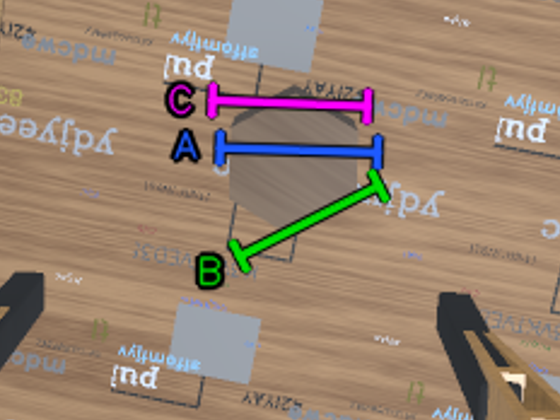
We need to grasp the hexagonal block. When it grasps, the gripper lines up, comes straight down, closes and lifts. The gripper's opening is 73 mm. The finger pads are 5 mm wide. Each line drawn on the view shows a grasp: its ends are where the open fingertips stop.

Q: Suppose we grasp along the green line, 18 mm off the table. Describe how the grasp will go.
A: A finger catches its edge, and pushes it aside.
